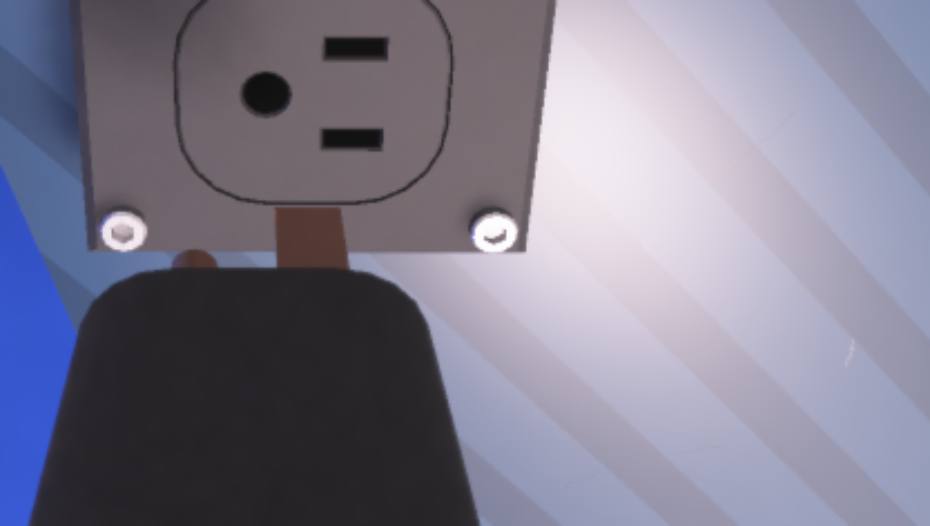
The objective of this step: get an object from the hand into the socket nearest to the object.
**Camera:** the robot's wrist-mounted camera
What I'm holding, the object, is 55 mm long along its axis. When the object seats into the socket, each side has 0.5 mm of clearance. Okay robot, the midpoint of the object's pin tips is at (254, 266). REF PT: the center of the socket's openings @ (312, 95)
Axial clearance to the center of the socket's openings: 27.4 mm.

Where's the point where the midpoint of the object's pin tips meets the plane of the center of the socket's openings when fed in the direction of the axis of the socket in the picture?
(255, 130)
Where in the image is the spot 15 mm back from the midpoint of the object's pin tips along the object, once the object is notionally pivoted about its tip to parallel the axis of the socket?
(253, 379)
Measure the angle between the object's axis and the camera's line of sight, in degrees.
37.1
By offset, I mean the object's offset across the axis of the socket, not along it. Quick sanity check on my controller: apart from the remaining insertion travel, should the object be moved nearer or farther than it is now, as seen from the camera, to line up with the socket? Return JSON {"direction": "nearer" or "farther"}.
{"direction": "nearer"}
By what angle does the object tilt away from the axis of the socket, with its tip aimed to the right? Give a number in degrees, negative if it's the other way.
-0.4
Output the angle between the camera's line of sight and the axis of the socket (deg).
27.1
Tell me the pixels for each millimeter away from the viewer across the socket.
7.2
